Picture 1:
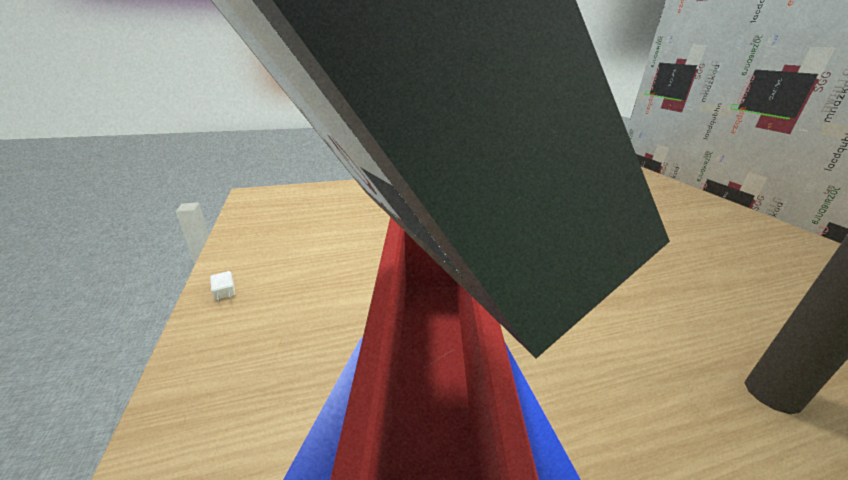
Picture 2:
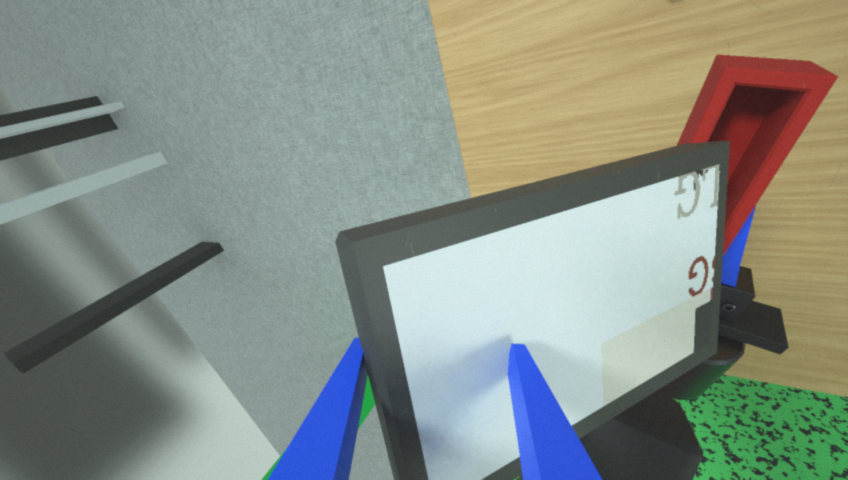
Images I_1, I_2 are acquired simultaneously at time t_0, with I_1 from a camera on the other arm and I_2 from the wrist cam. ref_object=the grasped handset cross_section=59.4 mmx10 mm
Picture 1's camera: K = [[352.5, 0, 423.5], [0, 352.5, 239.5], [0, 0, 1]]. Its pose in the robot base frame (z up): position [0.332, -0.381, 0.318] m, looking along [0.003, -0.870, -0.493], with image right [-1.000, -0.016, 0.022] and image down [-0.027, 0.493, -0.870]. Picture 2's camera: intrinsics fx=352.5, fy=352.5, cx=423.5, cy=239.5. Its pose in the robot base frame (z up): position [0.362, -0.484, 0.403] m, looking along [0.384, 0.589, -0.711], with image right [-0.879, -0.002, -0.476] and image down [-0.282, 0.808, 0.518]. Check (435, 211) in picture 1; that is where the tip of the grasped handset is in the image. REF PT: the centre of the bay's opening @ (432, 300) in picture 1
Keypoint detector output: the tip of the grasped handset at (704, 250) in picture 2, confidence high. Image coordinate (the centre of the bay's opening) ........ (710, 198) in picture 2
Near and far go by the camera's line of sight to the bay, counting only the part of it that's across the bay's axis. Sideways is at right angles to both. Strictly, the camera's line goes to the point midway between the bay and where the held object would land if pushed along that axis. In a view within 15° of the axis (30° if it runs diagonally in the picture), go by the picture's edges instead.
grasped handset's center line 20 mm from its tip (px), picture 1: (336, 74)
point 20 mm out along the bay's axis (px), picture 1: (435, 196)
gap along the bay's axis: 20.5 mm
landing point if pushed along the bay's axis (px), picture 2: (700, 216)
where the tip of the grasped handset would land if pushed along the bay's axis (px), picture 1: (433, 326)

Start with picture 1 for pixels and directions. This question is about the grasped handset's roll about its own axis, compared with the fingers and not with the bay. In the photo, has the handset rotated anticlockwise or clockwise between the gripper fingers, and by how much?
It has rotated 23° anticlockwise between the fingers.

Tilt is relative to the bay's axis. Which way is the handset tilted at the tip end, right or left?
Right

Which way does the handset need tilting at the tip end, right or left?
Left

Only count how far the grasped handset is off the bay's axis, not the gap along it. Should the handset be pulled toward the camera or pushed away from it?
pushed

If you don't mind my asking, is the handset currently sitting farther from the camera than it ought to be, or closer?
closer

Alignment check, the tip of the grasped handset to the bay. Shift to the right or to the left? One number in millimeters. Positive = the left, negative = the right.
+0.1

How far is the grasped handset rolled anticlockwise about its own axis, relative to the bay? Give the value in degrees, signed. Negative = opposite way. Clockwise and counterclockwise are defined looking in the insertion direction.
+23

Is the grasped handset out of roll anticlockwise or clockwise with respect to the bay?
anticlockwise
